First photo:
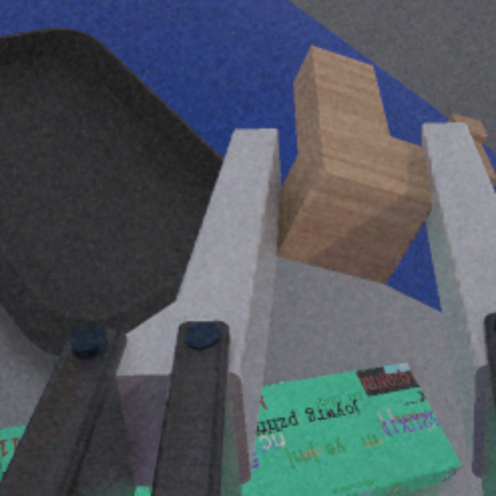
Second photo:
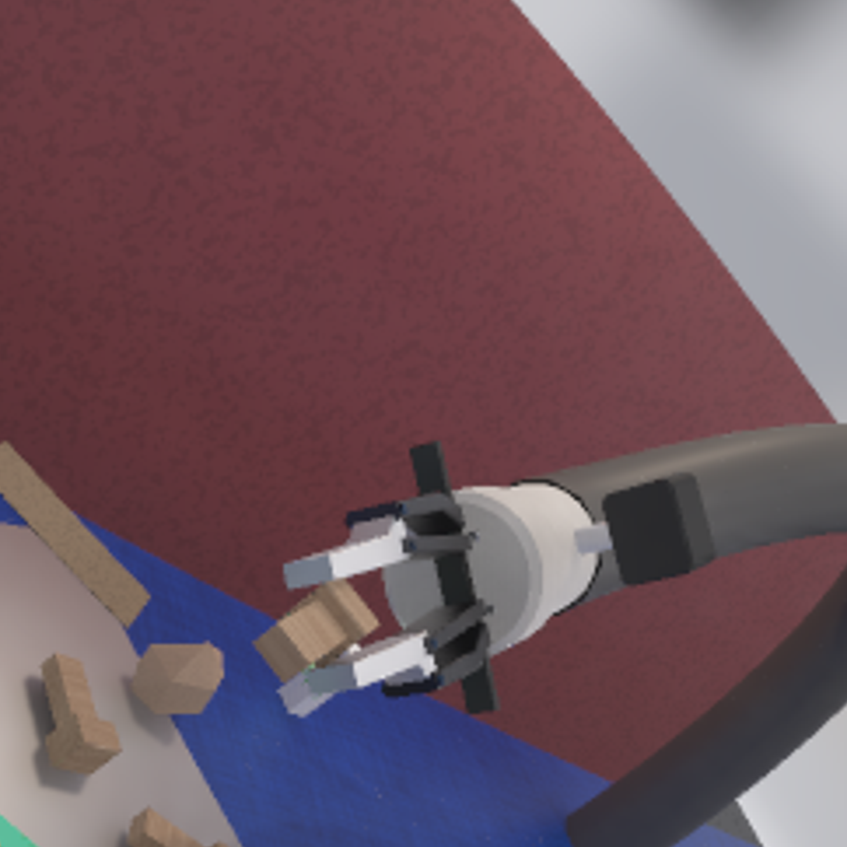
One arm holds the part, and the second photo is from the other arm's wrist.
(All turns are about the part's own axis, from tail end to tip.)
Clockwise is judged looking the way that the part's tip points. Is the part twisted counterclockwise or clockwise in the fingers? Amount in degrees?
Clockwise, 25.7°
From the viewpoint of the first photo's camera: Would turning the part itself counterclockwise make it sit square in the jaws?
Yes
